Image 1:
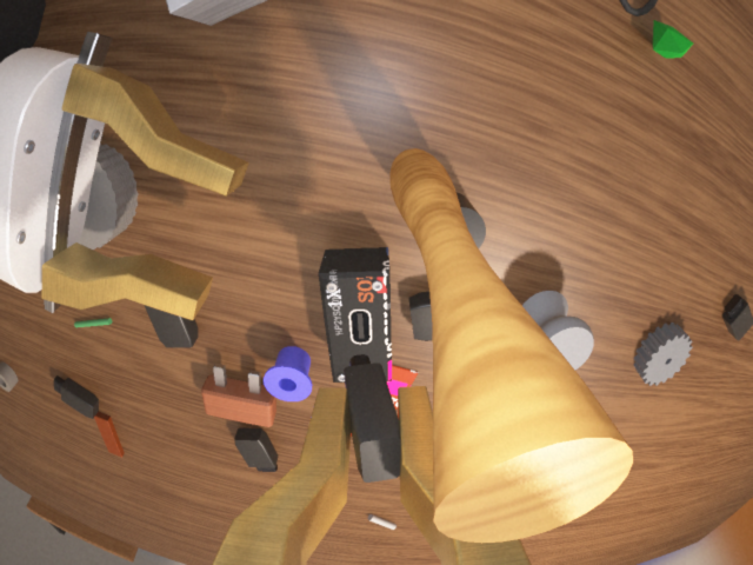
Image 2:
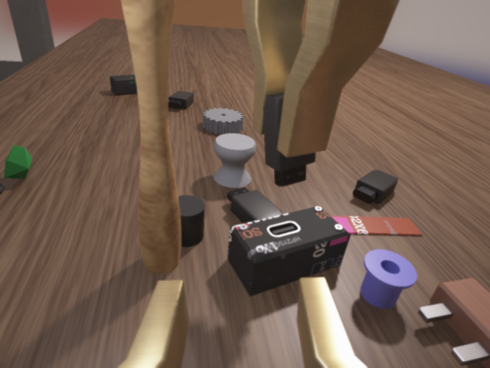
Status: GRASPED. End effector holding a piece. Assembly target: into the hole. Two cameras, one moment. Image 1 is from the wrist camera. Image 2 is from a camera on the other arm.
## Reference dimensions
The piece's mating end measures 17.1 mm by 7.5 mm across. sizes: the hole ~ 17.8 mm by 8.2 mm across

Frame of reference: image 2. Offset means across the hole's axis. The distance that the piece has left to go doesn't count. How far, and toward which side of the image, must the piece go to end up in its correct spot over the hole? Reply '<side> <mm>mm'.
right 1mm

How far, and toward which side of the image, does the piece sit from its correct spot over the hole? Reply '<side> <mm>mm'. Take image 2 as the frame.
left 1mm

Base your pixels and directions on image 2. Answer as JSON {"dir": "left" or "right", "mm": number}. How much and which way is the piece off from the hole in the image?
{"dir": "left", "mm": 1}

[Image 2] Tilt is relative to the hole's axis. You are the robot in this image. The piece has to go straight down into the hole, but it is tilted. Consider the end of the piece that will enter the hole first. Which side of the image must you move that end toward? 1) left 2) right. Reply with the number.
1

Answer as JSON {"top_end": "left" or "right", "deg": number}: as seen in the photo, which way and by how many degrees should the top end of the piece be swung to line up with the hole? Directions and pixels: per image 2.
{"top_end": "right", "deg": 10}

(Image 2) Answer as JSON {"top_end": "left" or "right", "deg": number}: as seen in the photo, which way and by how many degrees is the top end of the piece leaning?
{"top_end": "left", "deg": 10}

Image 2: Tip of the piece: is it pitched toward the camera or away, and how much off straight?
Toward, 4°
